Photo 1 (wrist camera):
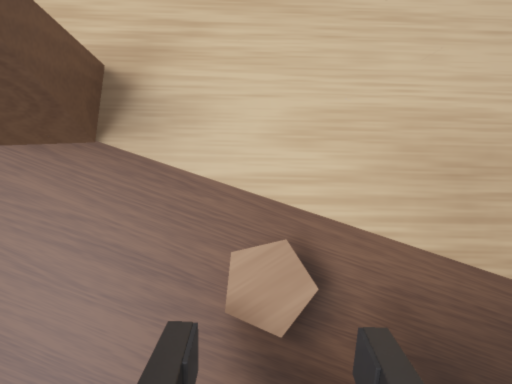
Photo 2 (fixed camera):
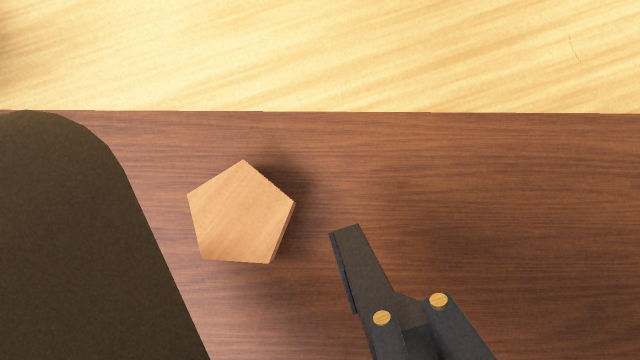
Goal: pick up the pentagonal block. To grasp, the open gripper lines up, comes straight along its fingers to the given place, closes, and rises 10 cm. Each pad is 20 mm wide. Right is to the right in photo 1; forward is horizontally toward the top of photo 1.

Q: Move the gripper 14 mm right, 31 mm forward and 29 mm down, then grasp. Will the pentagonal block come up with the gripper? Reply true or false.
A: false

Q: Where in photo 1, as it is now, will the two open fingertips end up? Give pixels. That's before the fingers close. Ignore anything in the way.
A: (241, 268) and (361, 272)
